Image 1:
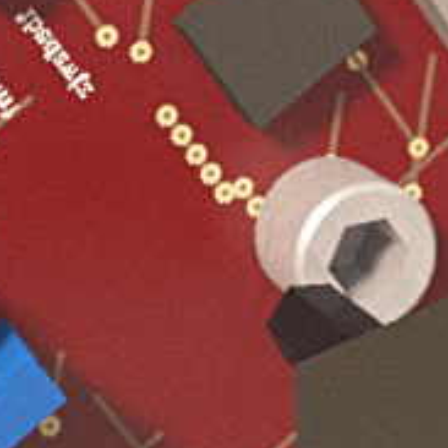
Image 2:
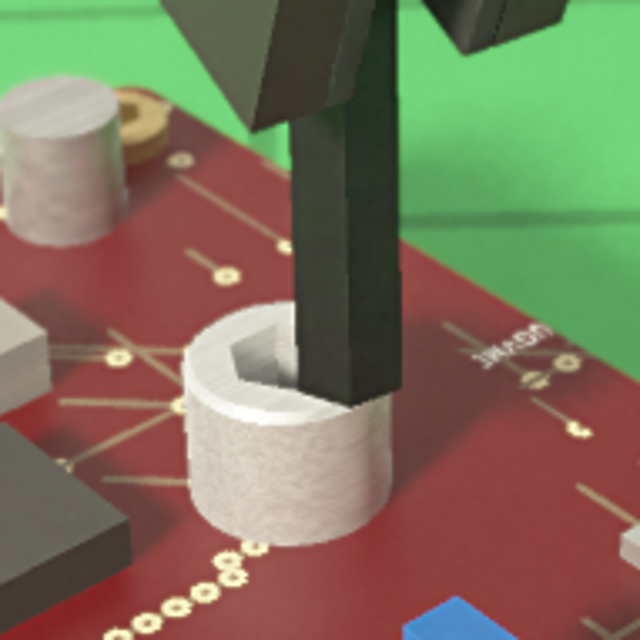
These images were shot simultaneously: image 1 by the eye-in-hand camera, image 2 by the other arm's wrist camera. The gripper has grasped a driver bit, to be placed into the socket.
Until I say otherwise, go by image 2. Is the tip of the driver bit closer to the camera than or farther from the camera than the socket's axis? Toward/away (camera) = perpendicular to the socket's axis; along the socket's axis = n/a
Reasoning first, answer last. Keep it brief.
Image 2: tip at [349, 378], socket at [285, 356]
Image 1: tip at [305, 320], socket at [369, 259]
Let g be the gap along the axis, d the offset away from image 2's camera, and s the offset to the right in image 2
s ≈ 2.8 mm
In image 2 it looks -1.1 mm out along the axis: 0.82 g + 0.57 d - 0.01 s = -1.1
In image 1 it looks 5.1 mm across the axis (down is positive): -0.56 d + 0.83 s = 5.1
Solving: g = 2.1 mm, d = -5.0 mm
Answer: closer
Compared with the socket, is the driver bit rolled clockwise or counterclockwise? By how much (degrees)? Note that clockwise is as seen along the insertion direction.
clockwise, 9°
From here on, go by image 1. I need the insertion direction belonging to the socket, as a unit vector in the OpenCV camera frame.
[-0.36, -0.10, 0.93]
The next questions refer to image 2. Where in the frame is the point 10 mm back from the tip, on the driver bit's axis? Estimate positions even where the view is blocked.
[344, 186]
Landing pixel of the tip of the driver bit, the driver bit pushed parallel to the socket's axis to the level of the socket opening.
[349, 417]
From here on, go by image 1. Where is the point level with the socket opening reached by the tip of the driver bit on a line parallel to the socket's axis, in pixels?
[292, 309]
